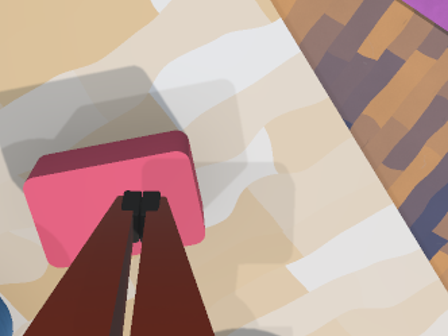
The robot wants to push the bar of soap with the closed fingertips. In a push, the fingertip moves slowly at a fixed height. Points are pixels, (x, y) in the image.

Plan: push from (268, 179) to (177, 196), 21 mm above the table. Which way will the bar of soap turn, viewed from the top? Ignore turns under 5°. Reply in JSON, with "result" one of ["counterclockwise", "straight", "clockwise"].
{"result": "straight"}
